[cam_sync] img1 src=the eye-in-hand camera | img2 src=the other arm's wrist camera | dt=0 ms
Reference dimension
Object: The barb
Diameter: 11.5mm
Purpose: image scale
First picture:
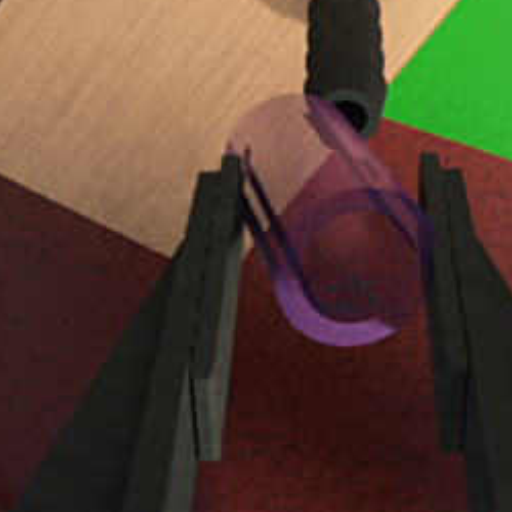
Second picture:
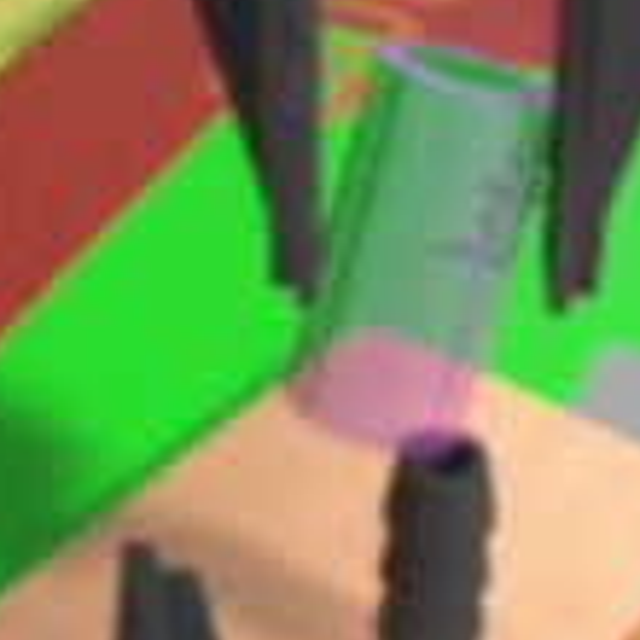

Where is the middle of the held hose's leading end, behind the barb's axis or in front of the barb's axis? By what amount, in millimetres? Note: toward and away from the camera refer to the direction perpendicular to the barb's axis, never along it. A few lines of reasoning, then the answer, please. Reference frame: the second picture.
The second picture: leading end at (369, 413), barb at (443, 456)
The first picture: leading end at (290, 156), barb at (346, 118)
Let g be the gap along the axis, d the offset away from the second picture's camera, and s the offset to the right in the second picture
s ≈ -7.0 mm
In the second picture it looks 3.4 mm out along the axis: 0.77 g + 0.63 d + 0.02 s = 3.4
In the first picture it looks 4.6 mm out along the axis: 0.54 g - 0.84 d + 0.04 s = 4.6
Solving: g = 6.1 mm, d = -1.9 mm
Final answer: in front, 1.9 mm
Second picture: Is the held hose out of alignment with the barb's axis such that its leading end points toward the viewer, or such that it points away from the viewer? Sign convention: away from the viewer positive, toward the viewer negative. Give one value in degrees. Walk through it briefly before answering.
If it were straight, the held hose would be seen about 52° from end-on
It's seen about 67° from end-on
Its tail end leans 67 - 52 = 15° away from the viewer, so its leading end points toward the viewer
Final answer: -15
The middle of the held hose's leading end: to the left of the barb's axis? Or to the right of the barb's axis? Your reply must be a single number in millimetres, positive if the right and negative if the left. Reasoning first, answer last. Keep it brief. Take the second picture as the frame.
Leading end at (369, 413), barb at (443, 456)
Gap along the axis ≈ 6.1 mm
Pushed straight on, it lands at (367, 465)
Its miss has a component of 75.2 px to the left
Scale that way ≈ 10.7 px/mm
Offset = 75.2 / 10.7 = 7.0 mm
Final answer: -7.0
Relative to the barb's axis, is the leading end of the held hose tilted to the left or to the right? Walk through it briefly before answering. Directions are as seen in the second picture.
Leading end at (369, 413)
30 mm back along its center line: (461, 103)
If it were straight, that would be at (377, 125)
The difference has a component of 83.5 px to the right
At about 11.86 px/mm, that's 83.5 / 11.86 = 7.0 mm
Its tail end leans asin(7.0 / 30) = 13° that way, so its leading end points to the left
Final answer: left
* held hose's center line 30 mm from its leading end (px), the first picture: (351, 255)
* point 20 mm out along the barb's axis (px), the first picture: (348, 214)
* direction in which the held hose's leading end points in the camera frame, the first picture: [-0.32, -0.23, 0.92]
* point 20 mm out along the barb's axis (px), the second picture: (454, 279)
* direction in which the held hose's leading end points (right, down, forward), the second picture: [-0.20, 0.90, 0.39]
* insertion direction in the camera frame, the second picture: [0.08, 0.81, 0.58]
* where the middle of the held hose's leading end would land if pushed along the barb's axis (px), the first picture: (291, 129)
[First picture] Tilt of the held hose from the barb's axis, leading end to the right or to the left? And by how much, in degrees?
left, 14 deg
